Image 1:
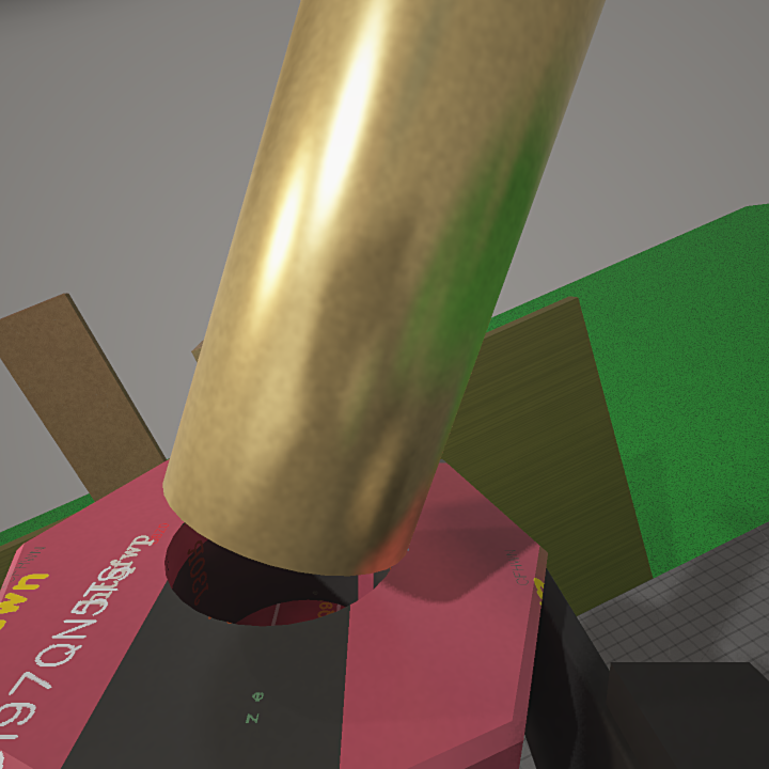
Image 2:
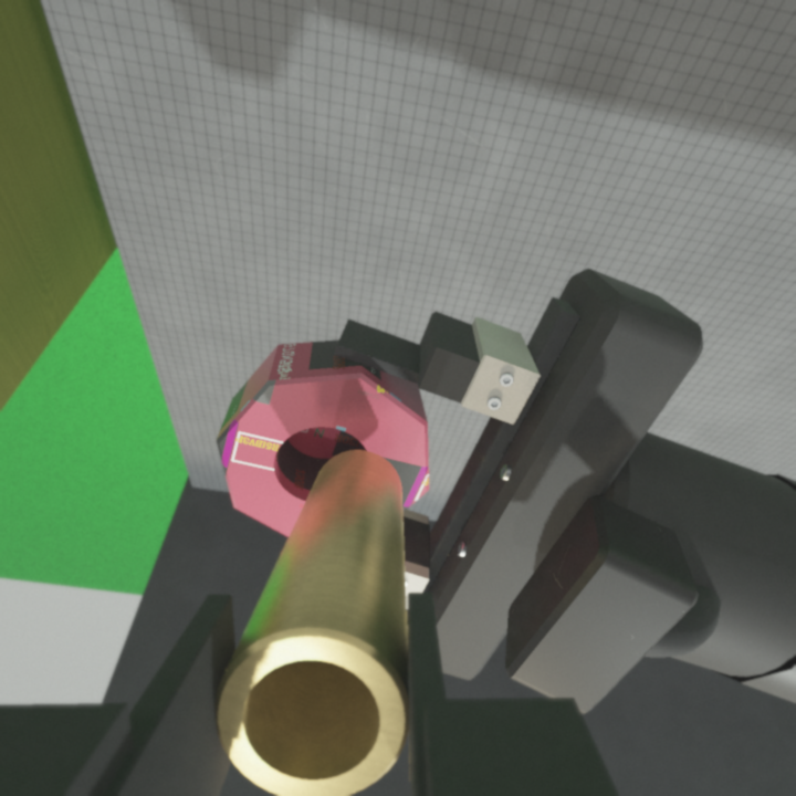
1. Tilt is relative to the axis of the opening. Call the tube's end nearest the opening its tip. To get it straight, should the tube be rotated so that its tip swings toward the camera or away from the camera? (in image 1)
Away from the camera
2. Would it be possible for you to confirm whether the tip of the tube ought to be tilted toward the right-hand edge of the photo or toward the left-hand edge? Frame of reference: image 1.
It ought to be tilted toward the right-hand edge.
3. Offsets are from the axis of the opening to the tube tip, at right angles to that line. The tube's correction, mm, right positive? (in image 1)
-1 mm
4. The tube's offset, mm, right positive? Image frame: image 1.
1 mm
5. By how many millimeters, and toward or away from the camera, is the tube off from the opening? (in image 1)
11 mm toward the camera.
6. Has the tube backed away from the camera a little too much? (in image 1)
No
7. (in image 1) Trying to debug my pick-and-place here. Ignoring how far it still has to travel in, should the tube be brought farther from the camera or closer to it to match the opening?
Farther
